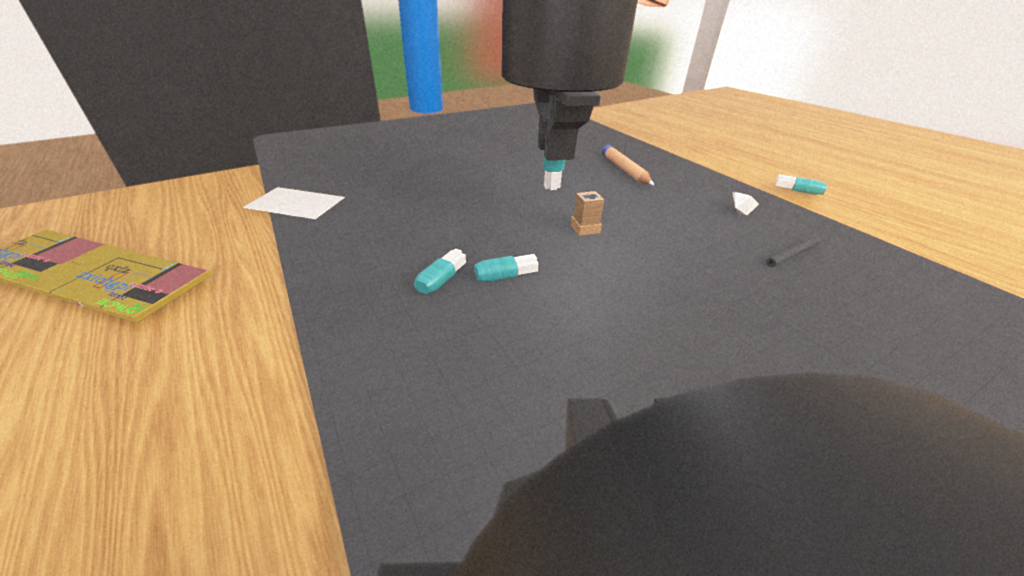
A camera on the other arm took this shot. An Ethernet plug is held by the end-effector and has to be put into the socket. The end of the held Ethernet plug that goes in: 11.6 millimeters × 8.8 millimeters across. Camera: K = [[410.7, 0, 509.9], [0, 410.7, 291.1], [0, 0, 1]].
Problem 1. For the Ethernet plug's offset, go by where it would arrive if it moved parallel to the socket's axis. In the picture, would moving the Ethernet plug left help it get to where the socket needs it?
No
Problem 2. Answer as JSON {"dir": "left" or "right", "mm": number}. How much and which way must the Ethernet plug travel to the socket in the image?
{"dir": "right", "mm": 30.7}
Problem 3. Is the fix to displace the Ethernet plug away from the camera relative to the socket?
No
